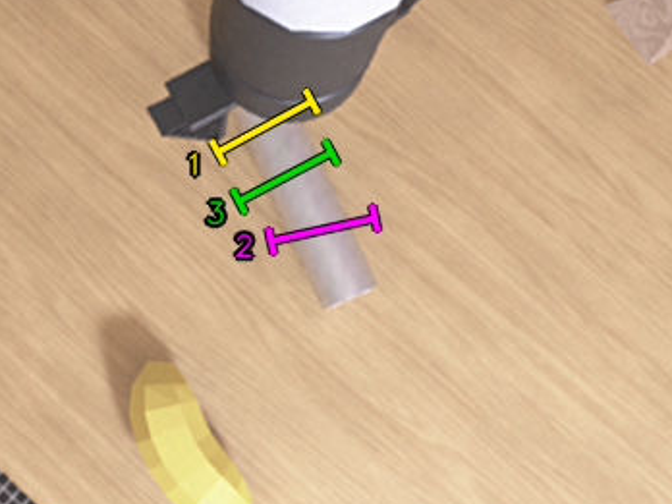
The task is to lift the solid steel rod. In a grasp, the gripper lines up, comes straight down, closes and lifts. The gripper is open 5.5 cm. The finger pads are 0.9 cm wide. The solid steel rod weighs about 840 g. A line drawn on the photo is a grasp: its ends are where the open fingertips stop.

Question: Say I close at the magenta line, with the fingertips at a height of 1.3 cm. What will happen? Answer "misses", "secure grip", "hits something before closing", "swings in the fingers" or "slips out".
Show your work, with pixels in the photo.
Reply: Open fingertips: (271, 241) and (374, 218)
Way in: clear.
The fingers overlap it by 1.8 cm from their tips.
Width at the pads: 3.3 cm
Once gripped, the pads press on it about 10° from head-on.
Weight: about 840 g
Center of mass: (292, 171), 3.4 cm horizontally from the middle of where it's gripped
That's more twist than the pads can resist.
Answer: swings in the fingers
